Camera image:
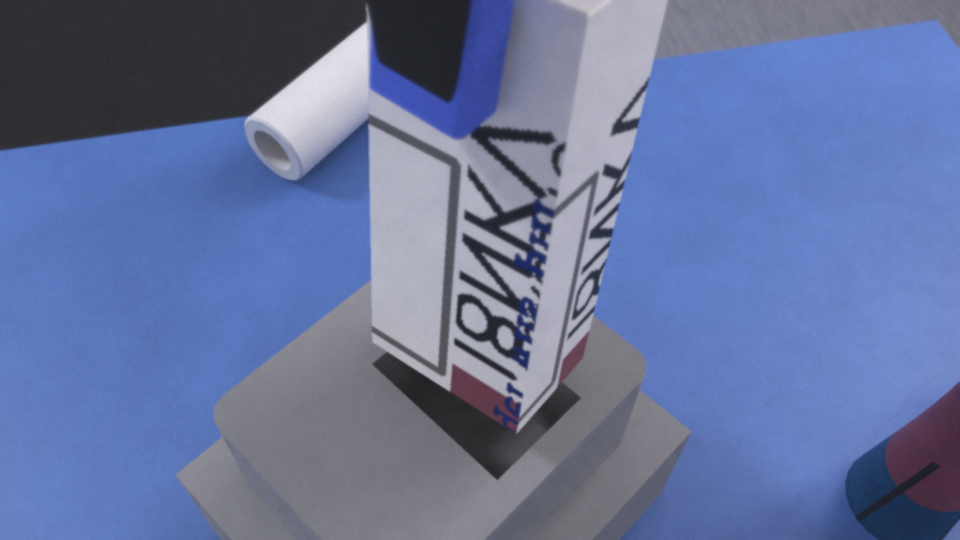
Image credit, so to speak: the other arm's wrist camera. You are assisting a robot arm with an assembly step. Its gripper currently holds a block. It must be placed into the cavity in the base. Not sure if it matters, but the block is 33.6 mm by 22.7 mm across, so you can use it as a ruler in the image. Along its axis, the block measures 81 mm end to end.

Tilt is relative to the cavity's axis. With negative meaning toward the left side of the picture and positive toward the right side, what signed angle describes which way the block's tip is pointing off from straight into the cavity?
-3.2°

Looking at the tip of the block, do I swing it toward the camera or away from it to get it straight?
Away

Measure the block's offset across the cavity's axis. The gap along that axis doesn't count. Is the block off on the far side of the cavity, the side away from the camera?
Yes

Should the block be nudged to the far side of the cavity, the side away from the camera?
No

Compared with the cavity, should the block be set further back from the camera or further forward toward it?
Further forward

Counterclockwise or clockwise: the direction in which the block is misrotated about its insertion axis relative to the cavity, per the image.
counterclockwise

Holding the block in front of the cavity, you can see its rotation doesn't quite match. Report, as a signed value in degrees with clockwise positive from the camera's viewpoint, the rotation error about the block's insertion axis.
-7.7 degrees
